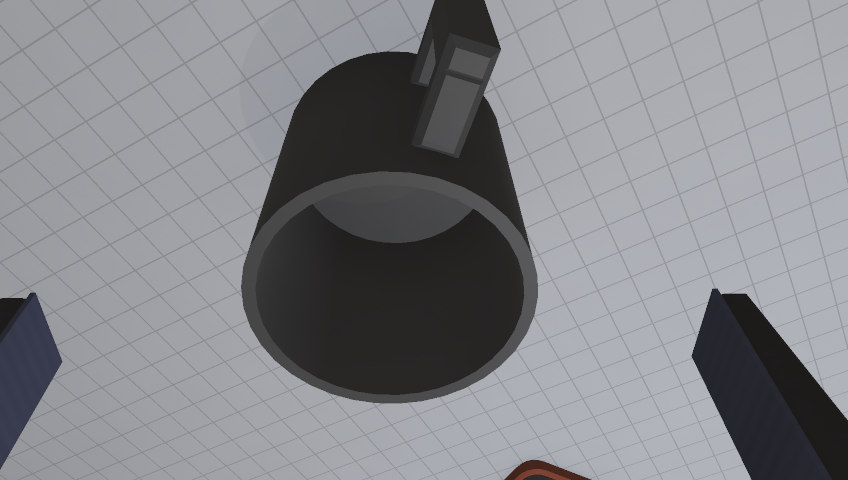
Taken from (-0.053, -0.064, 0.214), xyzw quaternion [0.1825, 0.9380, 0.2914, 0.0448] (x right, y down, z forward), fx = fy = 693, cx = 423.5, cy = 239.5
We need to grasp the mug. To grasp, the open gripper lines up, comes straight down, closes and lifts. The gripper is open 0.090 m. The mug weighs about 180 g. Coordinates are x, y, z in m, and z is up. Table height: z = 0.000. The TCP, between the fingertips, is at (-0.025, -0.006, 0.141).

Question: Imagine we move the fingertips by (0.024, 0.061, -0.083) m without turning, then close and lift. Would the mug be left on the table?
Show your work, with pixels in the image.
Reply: Open fingertips: (241, 305) and (551, 303)
Their height above the table: 0.058 m
Way in: clear.
The fingers overlap it by 0.021 m from their tips.
Width at the pads: 0.068 m
Once gripped, the pads press on it about 20° from head-on.
Weight: about 180 g
Center of mass: (399, 190), 0.024 m horizontally from the middle of where it's gripped
The pads can hold that.
Answer: No.

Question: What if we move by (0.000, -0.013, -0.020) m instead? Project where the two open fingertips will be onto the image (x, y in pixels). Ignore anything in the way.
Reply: (50, 178) and (641, 176)

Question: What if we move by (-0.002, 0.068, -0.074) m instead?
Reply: (330, 316) and (653, 313)
